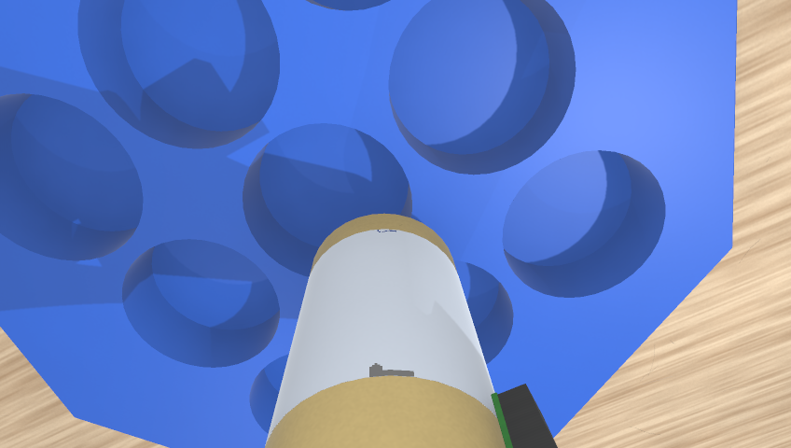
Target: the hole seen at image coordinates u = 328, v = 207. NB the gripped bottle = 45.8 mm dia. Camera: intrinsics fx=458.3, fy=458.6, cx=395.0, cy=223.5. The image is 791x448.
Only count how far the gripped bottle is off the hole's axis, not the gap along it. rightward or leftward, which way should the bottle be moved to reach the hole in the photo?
leftward
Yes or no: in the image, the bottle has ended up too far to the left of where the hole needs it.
No
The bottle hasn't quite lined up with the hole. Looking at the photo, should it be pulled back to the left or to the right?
It should be pulled back to the left.
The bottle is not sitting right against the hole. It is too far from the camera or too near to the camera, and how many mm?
Too far from the camera, by 19.6 mm.
